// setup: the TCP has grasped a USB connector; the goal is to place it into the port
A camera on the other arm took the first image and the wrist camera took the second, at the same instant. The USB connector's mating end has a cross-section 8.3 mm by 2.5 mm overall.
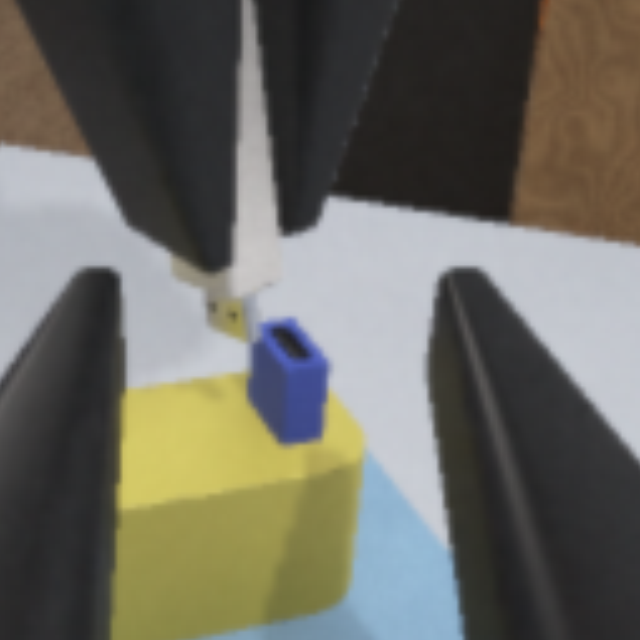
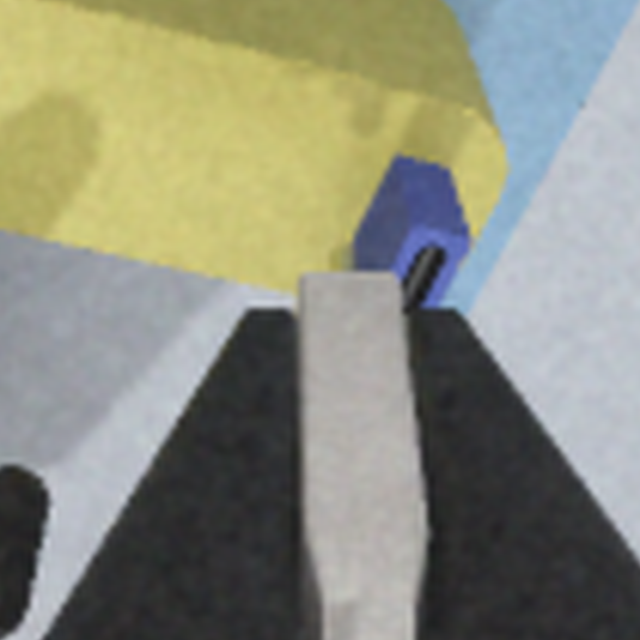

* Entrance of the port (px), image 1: (289, 343)
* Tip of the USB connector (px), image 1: (234, 332)
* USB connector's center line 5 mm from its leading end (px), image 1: (229, 294)
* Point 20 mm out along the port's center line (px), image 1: (301, 188)
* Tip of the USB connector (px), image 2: (343, 285)
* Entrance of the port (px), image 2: (417, 283)
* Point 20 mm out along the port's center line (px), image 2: (458, 444)
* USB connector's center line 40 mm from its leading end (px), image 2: (364, 601)
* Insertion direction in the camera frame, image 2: [-0.10, -0.66, 0.74]
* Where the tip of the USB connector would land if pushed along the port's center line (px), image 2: (339, 266)
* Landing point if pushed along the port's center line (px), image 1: (233, 351)
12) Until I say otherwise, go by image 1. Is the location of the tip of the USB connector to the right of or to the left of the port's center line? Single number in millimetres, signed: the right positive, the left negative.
-7
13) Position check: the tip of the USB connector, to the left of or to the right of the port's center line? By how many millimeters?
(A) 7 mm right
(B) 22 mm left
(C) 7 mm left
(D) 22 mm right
C
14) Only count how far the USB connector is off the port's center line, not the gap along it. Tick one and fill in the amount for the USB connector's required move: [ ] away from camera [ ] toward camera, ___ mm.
Away from camera, 3 mm
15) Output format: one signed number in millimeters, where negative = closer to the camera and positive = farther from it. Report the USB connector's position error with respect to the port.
-3
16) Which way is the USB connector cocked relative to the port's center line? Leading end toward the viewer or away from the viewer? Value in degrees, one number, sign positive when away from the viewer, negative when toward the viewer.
-2
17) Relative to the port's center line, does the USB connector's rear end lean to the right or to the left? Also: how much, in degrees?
Left, 9°
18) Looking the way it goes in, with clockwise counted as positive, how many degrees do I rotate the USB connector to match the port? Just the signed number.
+20
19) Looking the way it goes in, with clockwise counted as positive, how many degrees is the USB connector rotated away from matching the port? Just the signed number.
-20
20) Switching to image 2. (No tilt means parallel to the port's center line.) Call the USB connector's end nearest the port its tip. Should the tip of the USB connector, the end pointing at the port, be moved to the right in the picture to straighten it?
No
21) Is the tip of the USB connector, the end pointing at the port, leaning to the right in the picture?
Yes
